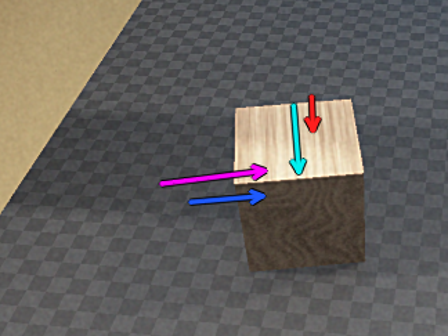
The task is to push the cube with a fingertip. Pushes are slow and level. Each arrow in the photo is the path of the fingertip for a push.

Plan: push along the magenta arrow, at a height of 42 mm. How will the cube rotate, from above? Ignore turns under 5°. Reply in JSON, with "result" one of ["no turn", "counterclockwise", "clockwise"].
{"result": "counterclockwise"}
